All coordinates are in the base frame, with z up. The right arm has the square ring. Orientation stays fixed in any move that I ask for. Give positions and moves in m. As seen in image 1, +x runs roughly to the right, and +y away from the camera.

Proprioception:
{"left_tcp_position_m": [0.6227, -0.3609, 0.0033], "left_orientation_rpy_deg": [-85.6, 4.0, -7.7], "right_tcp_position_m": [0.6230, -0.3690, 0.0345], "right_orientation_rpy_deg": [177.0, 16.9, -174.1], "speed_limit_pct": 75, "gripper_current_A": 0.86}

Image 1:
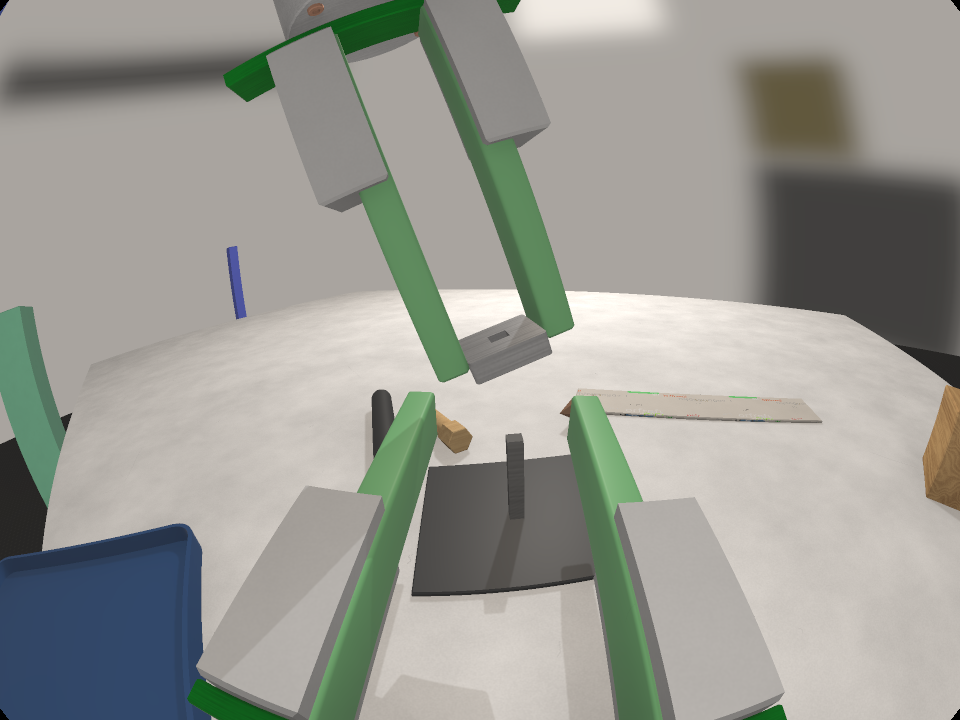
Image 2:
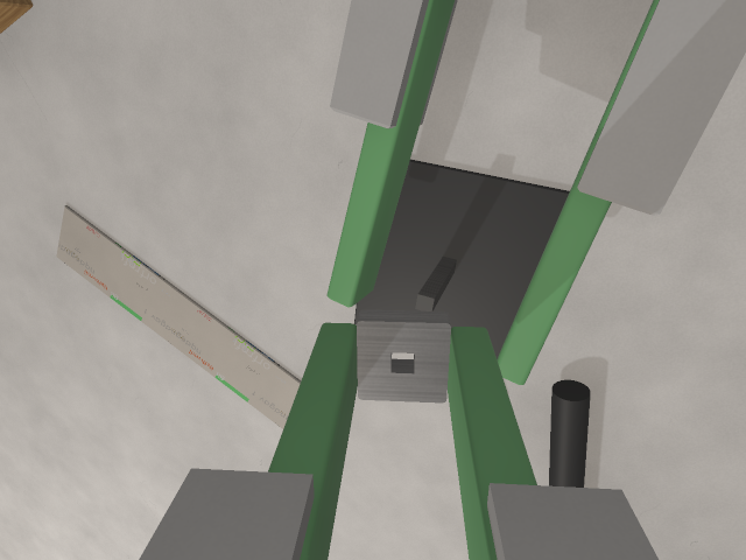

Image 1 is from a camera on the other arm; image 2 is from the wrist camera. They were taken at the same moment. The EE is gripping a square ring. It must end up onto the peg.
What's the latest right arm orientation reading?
[177.0, 16.9, -174.1]
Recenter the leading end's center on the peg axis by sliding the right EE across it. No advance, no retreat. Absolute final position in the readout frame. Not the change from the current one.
[0.6252, -0.3678, 0.0345]
